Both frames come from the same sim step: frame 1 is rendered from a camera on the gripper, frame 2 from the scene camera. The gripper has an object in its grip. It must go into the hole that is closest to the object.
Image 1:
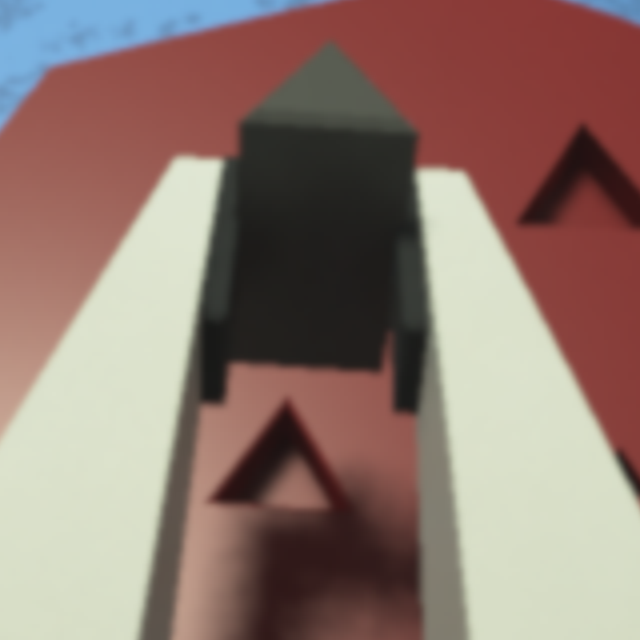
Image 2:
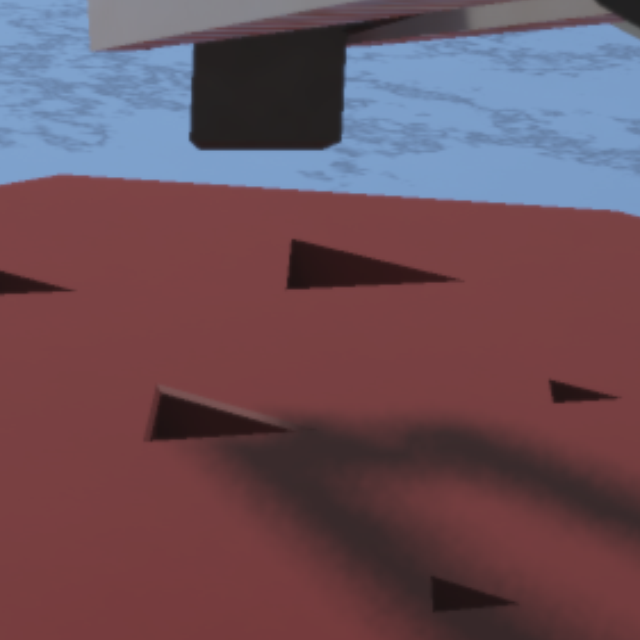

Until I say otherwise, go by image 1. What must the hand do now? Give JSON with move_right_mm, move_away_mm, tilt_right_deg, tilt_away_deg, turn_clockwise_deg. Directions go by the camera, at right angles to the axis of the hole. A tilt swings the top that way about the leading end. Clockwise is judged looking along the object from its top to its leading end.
{"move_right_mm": -1.7, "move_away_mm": -1.4, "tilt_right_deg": -2, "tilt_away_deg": -10, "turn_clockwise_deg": 0}
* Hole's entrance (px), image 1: (283, 469)
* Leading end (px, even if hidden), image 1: (306, 342)
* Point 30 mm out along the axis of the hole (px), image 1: (289, 327)
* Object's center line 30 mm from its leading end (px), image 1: (329, 107)
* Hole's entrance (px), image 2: (205, 417)
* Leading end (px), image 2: (242, 147)
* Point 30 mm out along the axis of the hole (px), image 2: (238, 100)
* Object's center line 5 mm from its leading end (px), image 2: (244, 92)
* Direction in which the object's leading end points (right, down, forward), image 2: [-0.02, 0.99, 0.15]
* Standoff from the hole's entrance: 25.3 mm
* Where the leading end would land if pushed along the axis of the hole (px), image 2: (214, 411)
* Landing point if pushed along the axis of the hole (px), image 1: (298, 459)
